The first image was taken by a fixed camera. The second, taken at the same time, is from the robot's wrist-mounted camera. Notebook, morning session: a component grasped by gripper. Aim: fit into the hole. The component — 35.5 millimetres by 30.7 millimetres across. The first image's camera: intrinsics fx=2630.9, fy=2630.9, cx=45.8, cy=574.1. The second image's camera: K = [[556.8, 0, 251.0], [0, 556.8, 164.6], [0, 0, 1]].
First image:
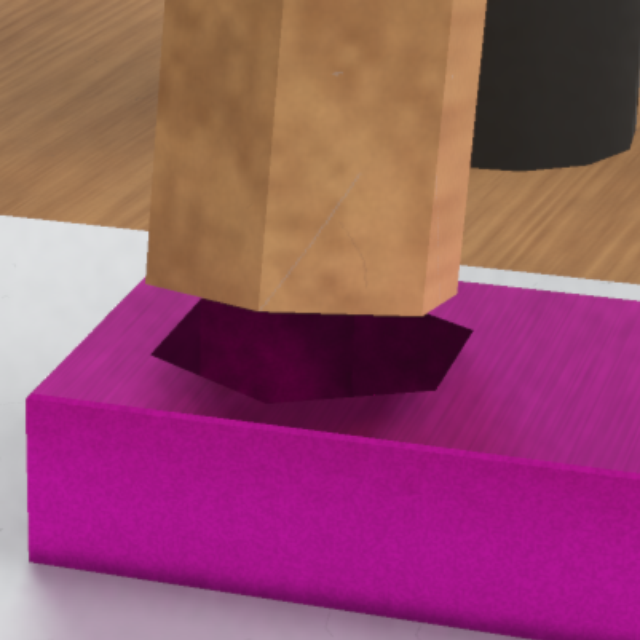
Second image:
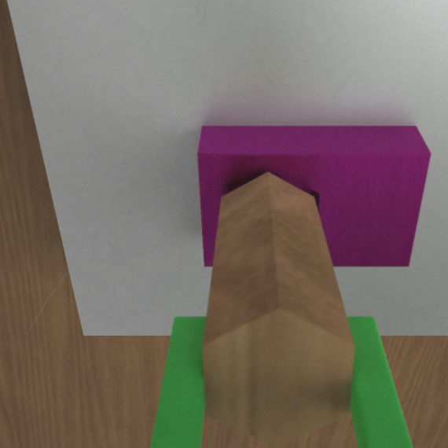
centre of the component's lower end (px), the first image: [302, 288]
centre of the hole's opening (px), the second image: [272, 215]
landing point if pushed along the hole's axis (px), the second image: [267, 211]
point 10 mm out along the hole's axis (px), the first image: [316, 256]
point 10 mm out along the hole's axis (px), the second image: [273, 233]
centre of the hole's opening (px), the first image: [313, 342]
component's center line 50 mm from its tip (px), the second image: [273, 306]
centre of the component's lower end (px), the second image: [267, 221]
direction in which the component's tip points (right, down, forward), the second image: [0.00, -0.34, 0.94]
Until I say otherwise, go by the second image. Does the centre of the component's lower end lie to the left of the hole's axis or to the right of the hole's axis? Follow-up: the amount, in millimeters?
left, 2 mm
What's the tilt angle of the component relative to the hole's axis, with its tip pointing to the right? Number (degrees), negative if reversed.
-1
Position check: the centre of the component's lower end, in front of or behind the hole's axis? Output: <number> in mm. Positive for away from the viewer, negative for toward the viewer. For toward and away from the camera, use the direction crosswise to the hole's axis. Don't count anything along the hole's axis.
-2
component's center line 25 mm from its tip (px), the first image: [322, 58]
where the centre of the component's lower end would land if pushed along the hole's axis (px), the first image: [301, 335]
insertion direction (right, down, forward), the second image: [0.00, -0.52, 0.85]
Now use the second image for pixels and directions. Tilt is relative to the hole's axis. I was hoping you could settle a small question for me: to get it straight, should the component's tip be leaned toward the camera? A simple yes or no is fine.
Yes
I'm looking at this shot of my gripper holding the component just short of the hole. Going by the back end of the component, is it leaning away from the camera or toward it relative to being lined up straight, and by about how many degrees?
Toward the camera, 12°
